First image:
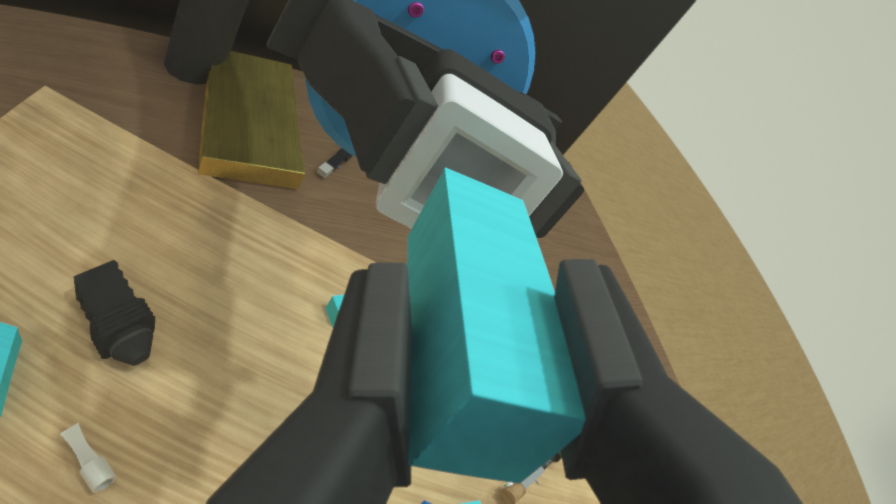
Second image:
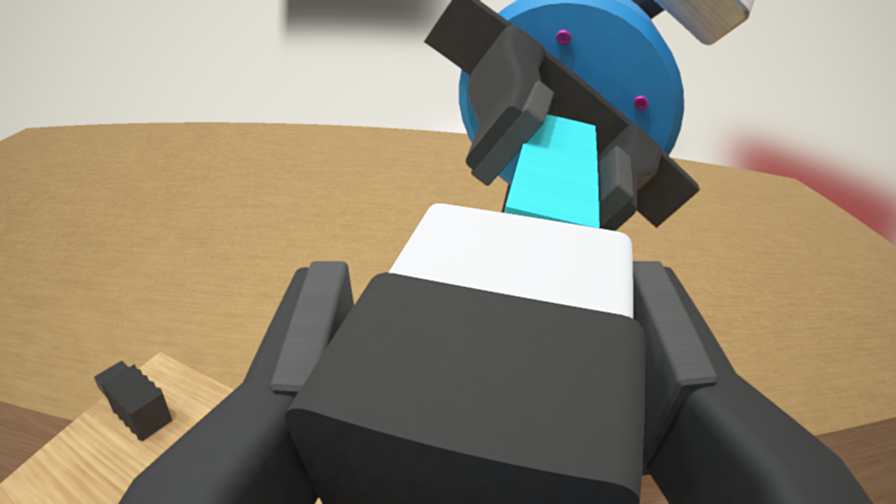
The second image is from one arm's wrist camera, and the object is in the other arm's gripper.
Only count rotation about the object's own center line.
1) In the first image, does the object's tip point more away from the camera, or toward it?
away
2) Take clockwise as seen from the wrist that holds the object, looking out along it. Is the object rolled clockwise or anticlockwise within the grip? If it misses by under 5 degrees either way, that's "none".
clockwise
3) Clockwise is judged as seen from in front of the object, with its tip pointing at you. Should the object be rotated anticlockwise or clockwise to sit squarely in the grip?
clockwise
